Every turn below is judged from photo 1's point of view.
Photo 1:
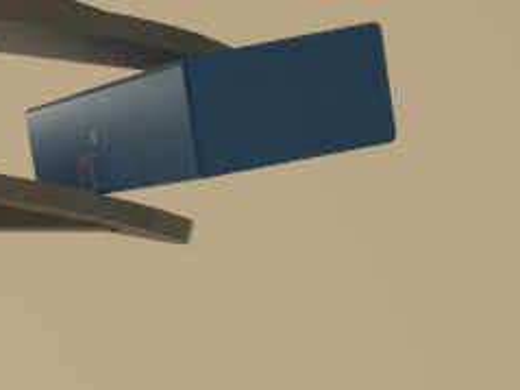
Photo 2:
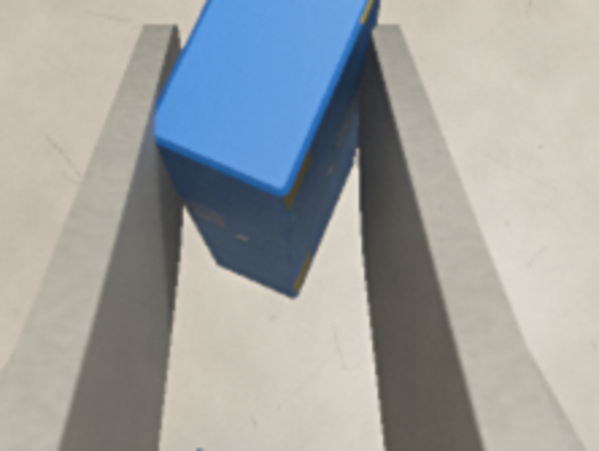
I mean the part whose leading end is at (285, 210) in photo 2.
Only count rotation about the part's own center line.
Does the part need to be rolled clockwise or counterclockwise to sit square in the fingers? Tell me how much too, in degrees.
24° clockwise

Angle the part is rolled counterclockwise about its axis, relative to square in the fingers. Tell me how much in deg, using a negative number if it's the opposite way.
+24
